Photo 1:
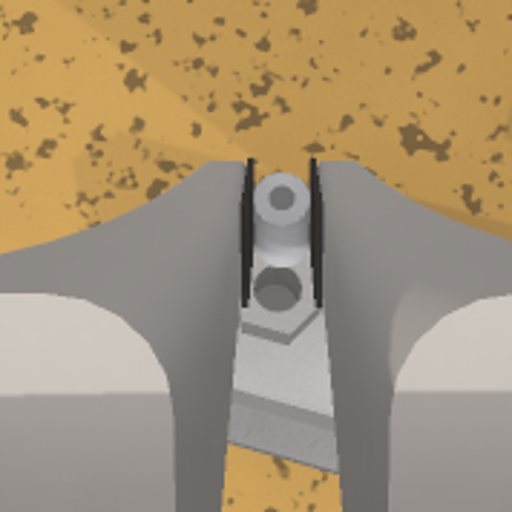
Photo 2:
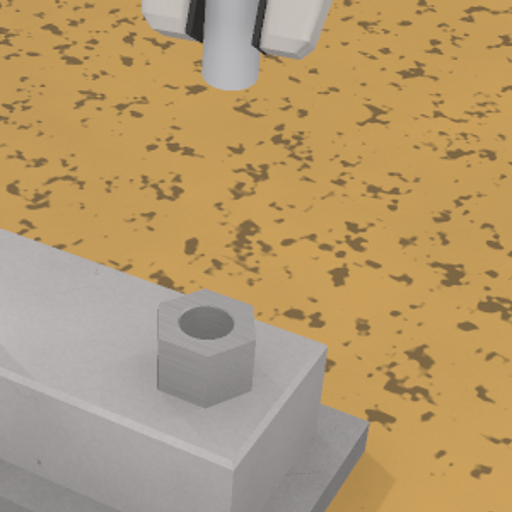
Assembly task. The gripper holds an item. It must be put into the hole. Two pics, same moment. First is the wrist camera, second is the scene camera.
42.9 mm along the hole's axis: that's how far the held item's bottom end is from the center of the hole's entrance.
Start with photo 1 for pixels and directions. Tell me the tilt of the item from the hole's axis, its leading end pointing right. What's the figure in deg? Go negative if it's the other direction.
2
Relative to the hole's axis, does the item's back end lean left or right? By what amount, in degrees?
Left, 2 degrees
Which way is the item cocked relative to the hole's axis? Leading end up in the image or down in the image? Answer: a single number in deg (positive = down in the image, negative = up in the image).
8
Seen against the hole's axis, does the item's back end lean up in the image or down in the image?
Up
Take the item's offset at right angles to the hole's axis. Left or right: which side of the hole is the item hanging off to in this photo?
left
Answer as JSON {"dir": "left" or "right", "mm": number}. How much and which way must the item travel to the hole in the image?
{"dir": "right", "mm": 1}
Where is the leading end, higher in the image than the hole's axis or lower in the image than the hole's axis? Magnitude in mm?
Lower, 3 mm
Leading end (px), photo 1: [281, 242]
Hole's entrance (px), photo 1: [277, 287]
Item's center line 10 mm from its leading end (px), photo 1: [281, 215]
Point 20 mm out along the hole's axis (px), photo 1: [282, 260]
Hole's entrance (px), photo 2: [206, 321]
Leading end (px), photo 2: [230, 73]
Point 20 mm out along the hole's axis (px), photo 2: [211, 219]
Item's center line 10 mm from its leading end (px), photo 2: [234, 11]
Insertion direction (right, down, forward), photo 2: [-0.03, 0.74, 0.67]
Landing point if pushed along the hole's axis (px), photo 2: [216, 311]
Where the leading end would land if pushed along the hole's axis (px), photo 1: [272, 304]
